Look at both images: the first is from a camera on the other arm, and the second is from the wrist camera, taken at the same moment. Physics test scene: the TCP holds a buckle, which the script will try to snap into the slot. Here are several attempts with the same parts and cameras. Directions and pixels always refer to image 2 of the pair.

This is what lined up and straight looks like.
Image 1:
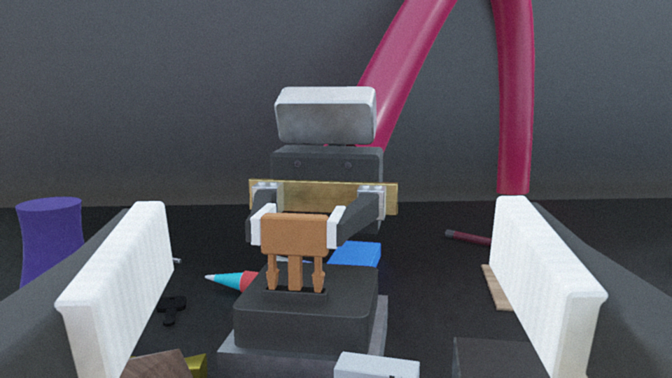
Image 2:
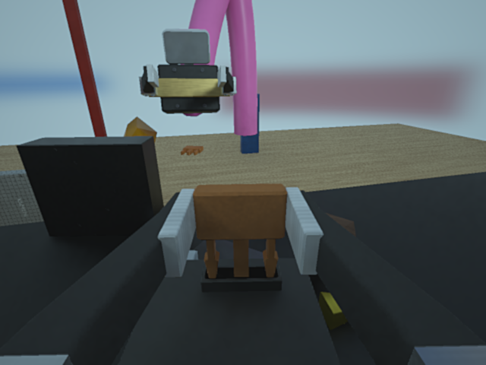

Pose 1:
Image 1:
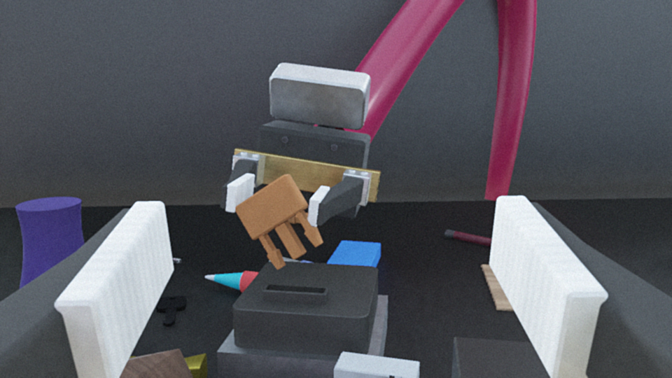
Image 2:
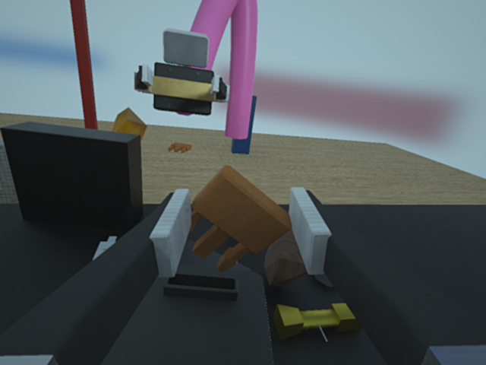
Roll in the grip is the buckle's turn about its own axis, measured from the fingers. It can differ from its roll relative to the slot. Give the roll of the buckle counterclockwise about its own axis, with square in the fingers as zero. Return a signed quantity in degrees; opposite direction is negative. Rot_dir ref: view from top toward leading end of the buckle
-9
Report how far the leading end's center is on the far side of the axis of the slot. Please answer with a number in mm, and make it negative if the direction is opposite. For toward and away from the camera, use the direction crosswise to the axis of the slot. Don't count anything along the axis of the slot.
-1
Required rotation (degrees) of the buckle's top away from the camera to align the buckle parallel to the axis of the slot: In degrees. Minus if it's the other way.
14
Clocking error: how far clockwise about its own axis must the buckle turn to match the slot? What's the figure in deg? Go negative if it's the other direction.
-4
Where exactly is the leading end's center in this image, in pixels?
(198, 250)
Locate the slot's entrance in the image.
(202, 281)
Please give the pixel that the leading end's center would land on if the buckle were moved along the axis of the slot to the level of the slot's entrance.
(196, 282)
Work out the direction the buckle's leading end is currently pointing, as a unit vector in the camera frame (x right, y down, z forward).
[-0.65, 0.63, 0.43]
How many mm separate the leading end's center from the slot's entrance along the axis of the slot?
18 mm

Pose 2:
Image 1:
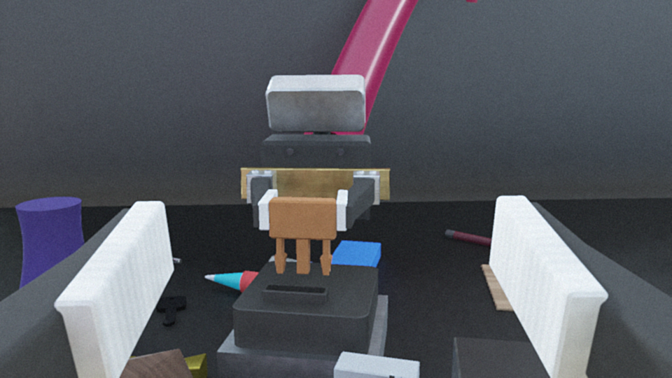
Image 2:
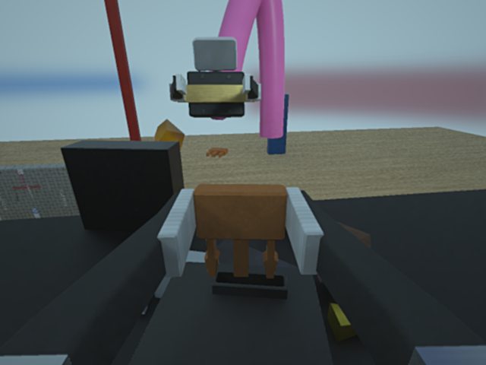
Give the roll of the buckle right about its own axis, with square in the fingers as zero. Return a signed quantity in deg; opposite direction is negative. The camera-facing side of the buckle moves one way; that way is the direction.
-3
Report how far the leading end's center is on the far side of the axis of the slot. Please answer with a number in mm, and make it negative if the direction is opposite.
-4
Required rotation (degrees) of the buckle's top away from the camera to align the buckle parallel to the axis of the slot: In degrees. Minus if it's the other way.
0
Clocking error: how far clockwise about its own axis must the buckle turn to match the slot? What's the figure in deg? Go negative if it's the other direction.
3
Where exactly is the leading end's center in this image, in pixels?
(241, 272)
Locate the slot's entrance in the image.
(249, 279)
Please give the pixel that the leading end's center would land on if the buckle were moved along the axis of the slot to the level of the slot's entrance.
(241, 286)
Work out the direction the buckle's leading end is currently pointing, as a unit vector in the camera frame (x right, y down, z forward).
[0.01, 0.92, 0.39]
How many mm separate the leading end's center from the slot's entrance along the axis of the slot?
8 mm

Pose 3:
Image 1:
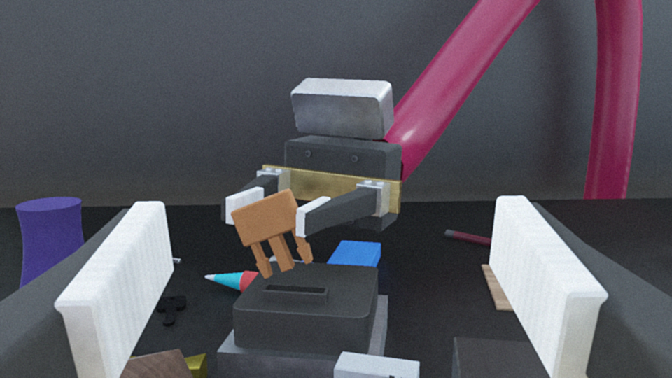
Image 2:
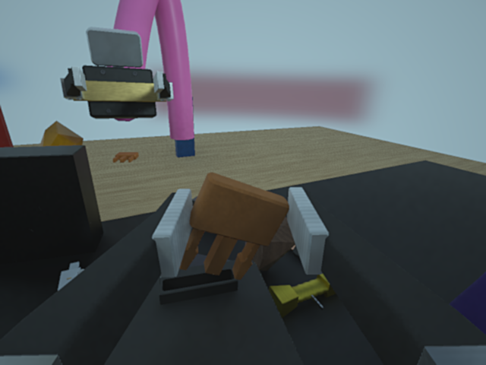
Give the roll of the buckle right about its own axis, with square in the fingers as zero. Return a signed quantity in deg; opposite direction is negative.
14
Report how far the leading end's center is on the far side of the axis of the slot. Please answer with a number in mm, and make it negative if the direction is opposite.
-5
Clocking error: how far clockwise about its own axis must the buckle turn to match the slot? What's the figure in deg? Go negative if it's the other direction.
-1
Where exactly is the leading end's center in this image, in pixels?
(210, 269)
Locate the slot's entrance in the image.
(198, 279)
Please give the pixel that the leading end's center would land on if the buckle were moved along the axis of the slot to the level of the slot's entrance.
(211, 285)
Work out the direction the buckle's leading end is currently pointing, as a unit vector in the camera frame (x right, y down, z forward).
[-0.42, 0.86, 0.30]
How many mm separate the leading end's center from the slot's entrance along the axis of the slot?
9 mm

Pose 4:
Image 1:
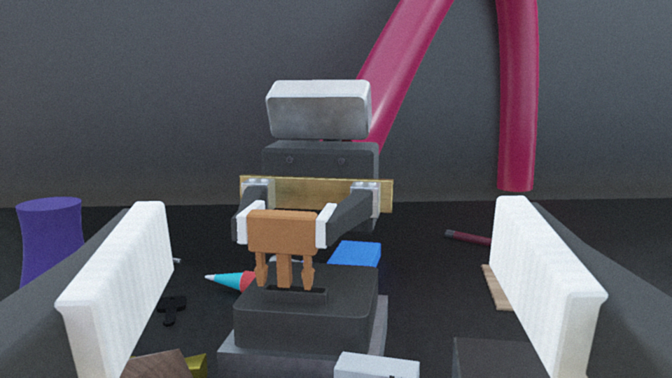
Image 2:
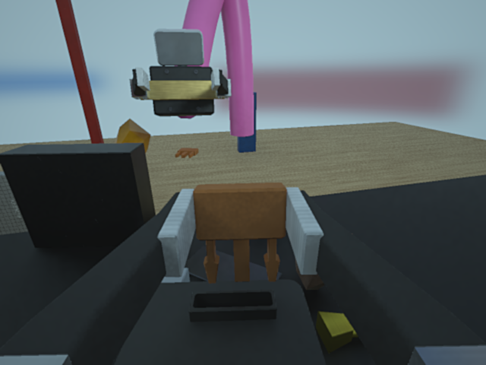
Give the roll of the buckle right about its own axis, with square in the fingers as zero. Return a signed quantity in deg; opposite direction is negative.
0
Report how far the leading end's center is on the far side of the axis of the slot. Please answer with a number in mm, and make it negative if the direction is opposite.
7
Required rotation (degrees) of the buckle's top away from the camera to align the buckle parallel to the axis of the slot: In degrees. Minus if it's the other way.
-8
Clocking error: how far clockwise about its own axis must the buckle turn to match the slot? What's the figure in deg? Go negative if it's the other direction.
-1
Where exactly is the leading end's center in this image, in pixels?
(242, 277)
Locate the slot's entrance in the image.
(233, 299)
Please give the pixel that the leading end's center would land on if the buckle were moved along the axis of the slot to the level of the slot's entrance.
(242, 286)
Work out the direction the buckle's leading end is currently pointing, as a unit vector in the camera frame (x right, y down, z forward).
[0.02, 0.96, 0.27]
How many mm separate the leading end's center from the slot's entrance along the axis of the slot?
5 mm
